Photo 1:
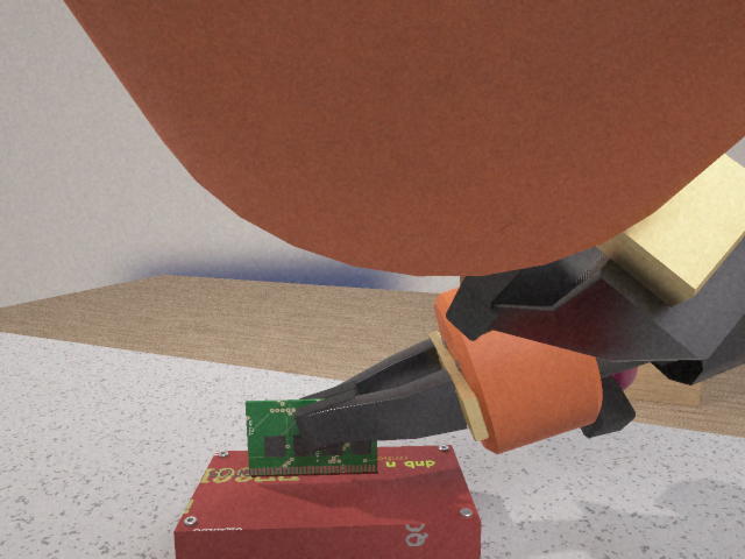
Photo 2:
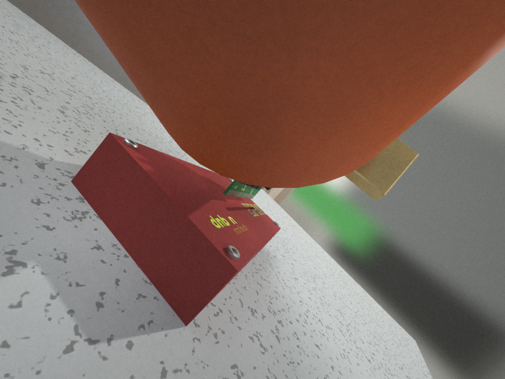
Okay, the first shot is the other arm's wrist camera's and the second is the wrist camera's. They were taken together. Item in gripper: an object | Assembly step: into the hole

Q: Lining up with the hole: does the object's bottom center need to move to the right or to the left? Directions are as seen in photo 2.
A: Right

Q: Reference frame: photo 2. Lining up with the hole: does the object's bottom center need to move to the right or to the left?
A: Right

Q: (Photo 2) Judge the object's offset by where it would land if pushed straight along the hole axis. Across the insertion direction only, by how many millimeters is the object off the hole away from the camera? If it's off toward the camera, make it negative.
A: +1.6 mm

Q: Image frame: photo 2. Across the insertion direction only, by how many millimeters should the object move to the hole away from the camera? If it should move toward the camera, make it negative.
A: -1.6 mm

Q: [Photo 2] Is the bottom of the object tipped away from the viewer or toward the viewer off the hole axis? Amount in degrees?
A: 0°
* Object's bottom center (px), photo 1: [313, 472]
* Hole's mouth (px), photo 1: [315, 474]
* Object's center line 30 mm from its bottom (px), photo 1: [311, 415]
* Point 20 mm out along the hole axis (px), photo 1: [314, 437]
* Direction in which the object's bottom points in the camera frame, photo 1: [0.01, 0.99, 0.17]
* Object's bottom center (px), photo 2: [240, 196]
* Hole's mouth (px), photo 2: [243, 208]
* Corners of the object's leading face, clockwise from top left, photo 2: [223, 193], [250, 197], [251, 199], [225, 195]
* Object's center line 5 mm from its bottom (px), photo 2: [245, 191]
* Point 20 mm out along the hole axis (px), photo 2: [262, 186]
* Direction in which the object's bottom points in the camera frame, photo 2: [-0.67, 0.74, 0.09]
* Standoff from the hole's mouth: 4.5 mm
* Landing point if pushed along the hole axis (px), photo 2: [236, 201]
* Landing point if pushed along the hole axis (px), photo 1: [314, 481]
